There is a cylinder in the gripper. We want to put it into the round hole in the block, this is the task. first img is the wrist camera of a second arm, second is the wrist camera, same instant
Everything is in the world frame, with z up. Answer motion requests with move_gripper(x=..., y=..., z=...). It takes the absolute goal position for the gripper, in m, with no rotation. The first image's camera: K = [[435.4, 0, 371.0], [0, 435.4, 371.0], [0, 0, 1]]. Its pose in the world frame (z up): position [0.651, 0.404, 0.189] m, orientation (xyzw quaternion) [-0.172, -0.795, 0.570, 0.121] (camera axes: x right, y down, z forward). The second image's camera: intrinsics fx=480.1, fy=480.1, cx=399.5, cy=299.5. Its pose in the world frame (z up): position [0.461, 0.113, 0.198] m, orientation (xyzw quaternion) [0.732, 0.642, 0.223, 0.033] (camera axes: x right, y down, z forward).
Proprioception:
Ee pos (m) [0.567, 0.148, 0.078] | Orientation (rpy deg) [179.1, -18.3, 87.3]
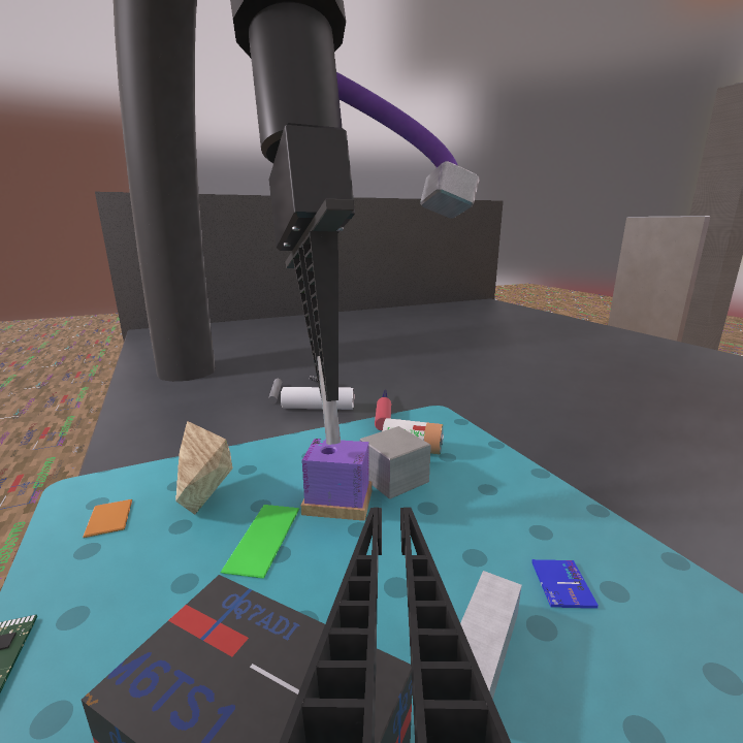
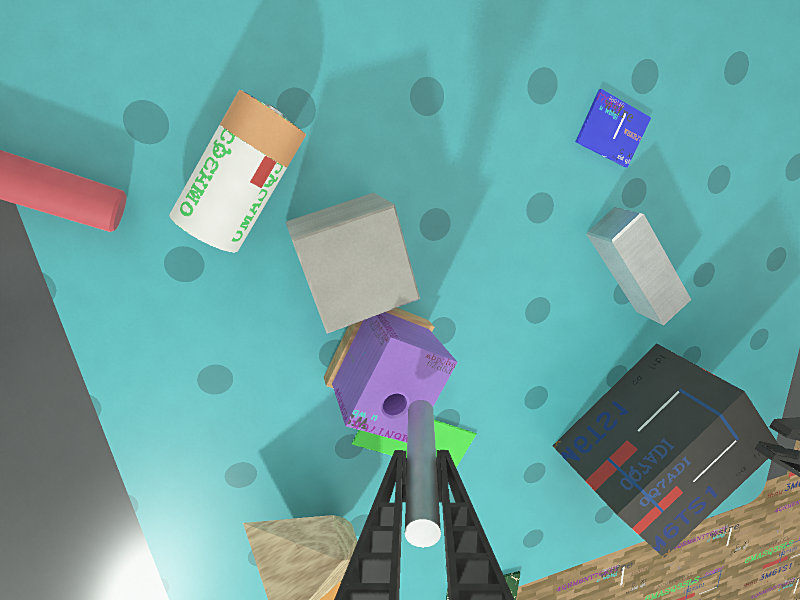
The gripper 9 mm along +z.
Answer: move_gripper(x=0.567, y=0.148, z=0.087)
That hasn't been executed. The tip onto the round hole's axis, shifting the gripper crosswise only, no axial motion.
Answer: move_gripper(x=0.568, y=0.140, z=0.078)
